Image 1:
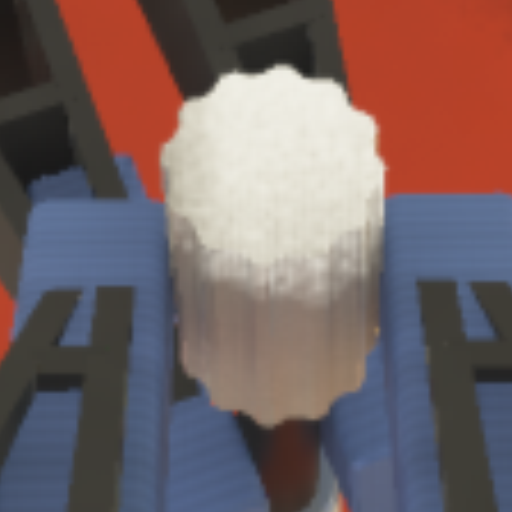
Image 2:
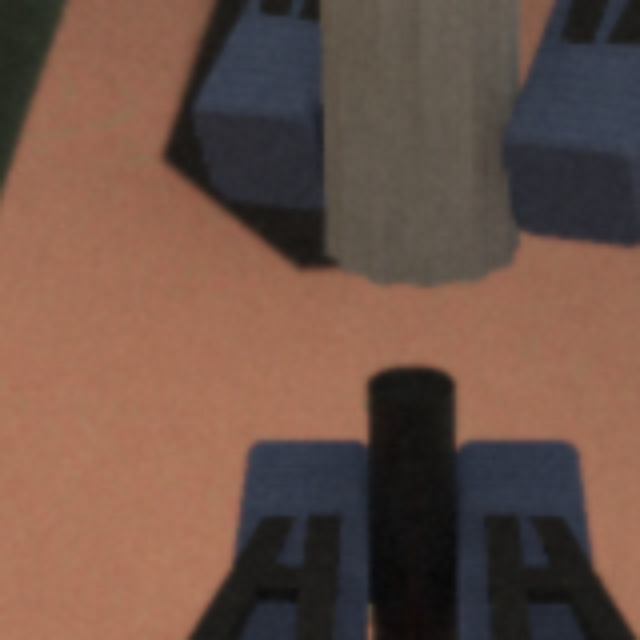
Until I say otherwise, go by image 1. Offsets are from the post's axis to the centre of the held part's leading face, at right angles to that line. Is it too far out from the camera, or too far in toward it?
Too far in toward the camera, 3.4 mm.

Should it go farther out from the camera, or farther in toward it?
Farther out from the camera, 3.4 mm.

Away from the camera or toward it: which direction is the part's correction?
Away from the camera.
